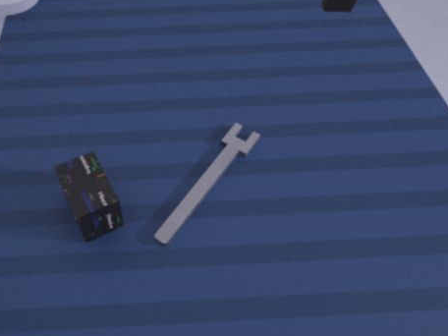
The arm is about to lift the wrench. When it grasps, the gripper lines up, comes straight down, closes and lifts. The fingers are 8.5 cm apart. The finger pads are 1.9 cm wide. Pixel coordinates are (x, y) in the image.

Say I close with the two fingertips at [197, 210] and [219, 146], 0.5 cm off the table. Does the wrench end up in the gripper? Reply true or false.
false
